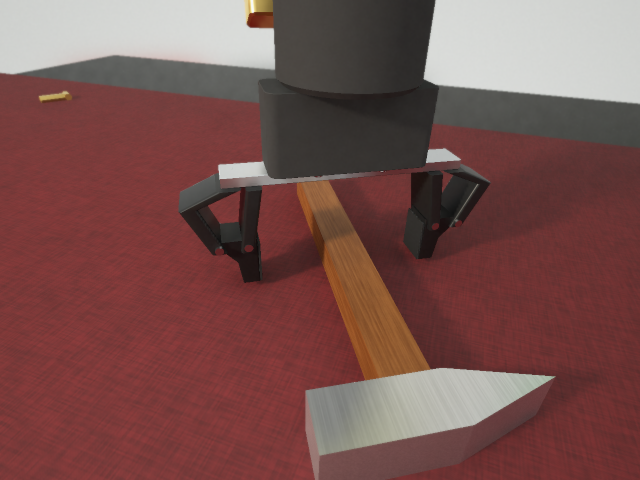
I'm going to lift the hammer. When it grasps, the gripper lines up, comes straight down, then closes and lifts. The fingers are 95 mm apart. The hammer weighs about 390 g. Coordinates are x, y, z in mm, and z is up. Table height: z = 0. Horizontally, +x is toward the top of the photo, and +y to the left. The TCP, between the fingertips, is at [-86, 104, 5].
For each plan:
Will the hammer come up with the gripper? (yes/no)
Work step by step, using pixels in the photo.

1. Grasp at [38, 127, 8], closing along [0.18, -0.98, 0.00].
Open fingertips: [250, 175] and [359, 169]
Their height above the table: 8 mm
Way in: clear.
Between the pads: nothing. They close 9 mm to the side of it.
Answer: no
